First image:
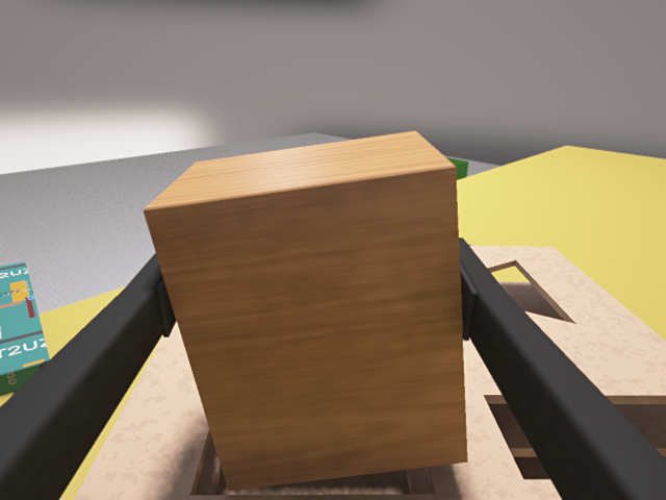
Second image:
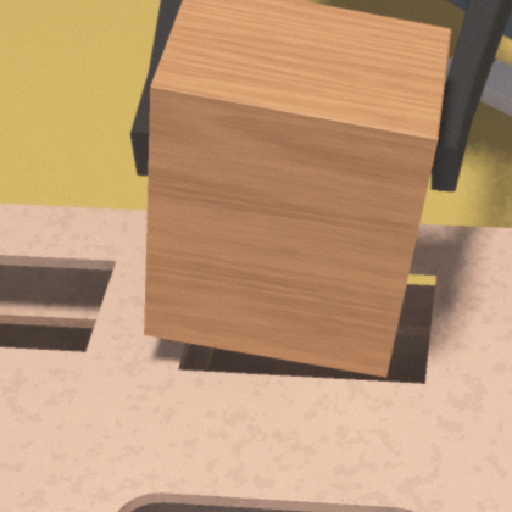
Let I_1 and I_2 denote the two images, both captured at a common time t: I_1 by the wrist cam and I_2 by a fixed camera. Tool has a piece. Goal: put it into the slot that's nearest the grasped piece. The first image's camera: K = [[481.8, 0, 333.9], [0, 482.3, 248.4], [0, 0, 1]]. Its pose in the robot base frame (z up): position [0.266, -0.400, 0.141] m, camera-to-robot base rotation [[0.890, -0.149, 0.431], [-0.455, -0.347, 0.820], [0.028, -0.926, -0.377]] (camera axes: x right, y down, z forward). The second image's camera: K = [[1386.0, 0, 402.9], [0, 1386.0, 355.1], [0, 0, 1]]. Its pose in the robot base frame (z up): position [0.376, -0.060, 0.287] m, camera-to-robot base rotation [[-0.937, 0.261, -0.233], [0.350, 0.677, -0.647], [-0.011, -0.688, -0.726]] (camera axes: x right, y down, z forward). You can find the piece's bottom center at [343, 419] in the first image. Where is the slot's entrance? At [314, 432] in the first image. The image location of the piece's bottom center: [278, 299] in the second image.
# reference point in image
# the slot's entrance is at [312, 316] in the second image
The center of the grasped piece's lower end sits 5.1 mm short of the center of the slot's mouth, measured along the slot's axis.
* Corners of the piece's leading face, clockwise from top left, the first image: [251, 386], [432, 362], [467, 463], [228, 492]
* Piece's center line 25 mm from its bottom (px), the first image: [331, 345]
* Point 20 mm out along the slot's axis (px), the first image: [315, 374]
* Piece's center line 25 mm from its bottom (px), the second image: [287, 225]
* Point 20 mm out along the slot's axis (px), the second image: [307, 257]
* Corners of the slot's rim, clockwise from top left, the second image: [209, 254], [437, 265], [425, 383], [178, 370]
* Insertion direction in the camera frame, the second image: [0.01, 0.69, 0.73]
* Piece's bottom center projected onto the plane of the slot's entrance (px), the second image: [280, 313]
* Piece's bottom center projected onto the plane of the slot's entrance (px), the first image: [343, 433]

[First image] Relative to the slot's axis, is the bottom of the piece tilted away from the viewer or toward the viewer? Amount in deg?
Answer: 1° away

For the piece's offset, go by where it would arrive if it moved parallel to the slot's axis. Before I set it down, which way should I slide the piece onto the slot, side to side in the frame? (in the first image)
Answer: Left
